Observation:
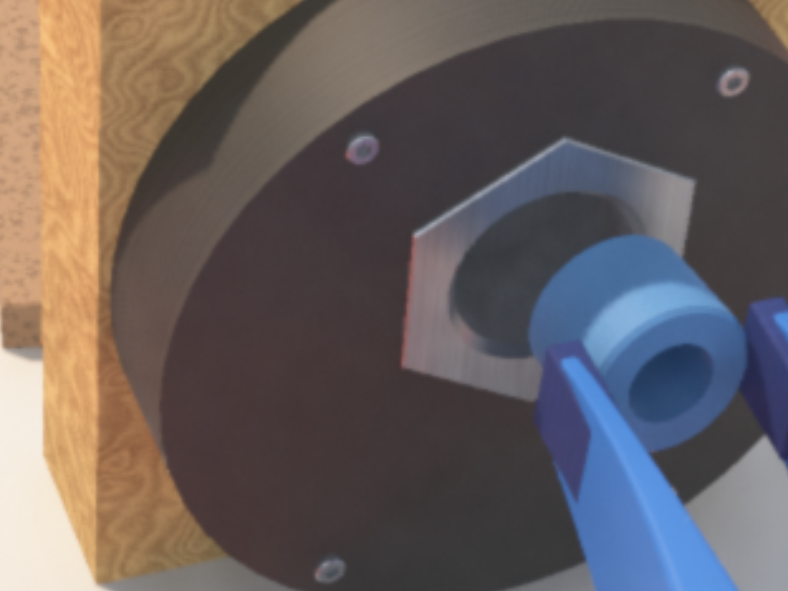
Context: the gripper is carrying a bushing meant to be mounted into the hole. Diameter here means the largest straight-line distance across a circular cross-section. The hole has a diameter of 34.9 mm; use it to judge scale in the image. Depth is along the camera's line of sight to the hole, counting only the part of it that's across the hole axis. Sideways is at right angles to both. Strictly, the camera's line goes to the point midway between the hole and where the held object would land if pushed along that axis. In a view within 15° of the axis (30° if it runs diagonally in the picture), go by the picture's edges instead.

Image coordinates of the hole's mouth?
(548, 276)
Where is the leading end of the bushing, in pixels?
(608, 309)
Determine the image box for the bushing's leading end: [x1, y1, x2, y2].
[529, 235, 685, 380]
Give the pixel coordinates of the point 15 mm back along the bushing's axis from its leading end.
(648, 357)
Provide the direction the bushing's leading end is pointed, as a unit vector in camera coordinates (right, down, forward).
[-0.37, -0.54, 0.76]
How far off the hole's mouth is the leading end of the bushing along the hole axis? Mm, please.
8.2 mm
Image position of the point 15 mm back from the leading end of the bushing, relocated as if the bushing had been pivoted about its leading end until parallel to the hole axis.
(642, 363)
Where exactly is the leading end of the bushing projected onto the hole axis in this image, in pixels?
(566, 304)
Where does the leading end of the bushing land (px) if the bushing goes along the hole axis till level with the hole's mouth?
(589, 280)
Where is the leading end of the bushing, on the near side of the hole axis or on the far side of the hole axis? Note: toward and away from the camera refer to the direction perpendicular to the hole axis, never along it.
far side
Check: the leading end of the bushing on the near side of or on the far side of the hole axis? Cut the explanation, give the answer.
far side
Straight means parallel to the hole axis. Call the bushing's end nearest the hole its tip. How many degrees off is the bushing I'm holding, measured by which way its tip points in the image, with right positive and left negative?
-6°
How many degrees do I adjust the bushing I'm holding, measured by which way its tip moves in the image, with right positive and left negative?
6°
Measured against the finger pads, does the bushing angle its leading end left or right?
left
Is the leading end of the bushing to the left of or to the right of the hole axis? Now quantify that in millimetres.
5.9 mm right
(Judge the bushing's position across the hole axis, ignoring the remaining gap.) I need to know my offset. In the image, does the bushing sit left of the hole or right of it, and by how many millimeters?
Right of it, 5.9 mm
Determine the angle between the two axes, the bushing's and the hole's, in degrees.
6
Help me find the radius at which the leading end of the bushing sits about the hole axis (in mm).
8.9
